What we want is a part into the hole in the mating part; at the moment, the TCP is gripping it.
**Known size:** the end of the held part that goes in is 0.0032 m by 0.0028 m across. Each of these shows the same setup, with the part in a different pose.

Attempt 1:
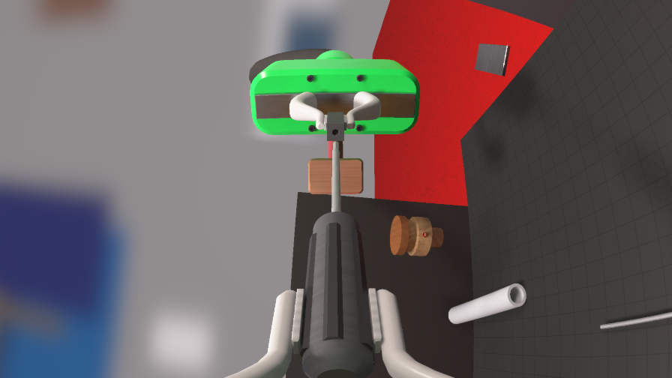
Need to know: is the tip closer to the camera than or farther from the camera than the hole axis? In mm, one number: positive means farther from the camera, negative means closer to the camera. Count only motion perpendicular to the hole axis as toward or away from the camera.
0.0
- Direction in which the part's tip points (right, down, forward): [0.00, -0.47, 0.88]

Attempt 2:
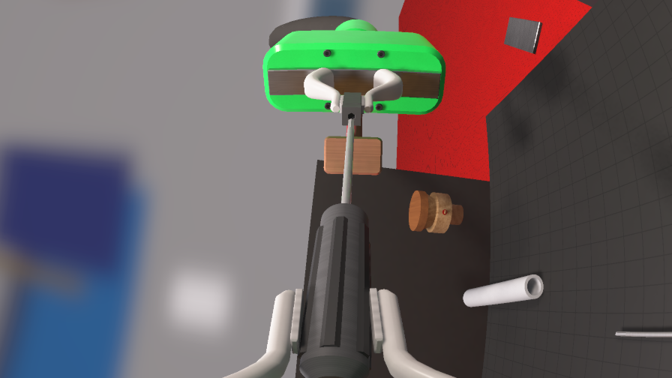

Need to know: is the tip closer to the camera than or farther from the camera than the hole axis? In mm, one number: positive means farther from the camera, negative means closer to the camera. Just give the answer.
0.0
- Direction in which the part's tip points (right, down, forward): [0.06, -0.56, 0.82]

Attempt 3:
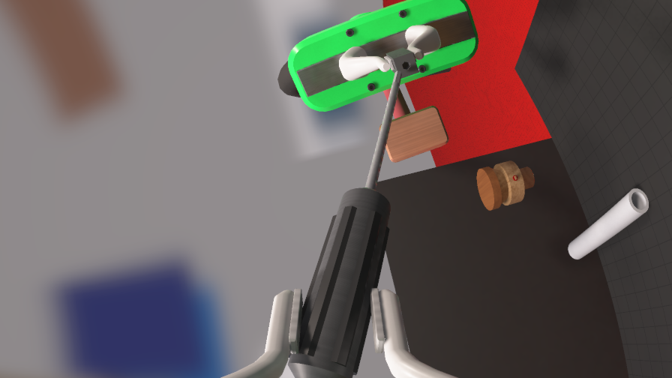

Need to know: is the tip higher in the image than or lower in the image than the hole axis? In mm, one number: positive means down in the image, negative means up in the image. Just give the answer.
3.3
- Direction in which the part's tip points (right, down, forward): [0.25, -0.73, 0.63]

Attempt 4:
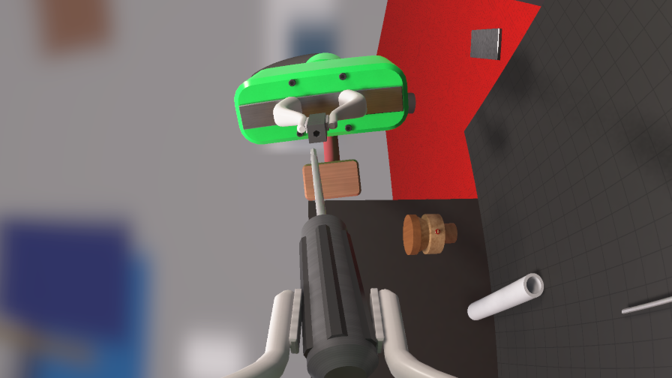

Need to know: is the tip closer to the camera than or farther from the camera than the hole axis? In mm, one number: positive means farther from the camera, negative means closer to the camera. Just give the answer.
5.2
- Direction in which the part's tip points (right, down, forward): [-0.10, -0.43, 0.89]
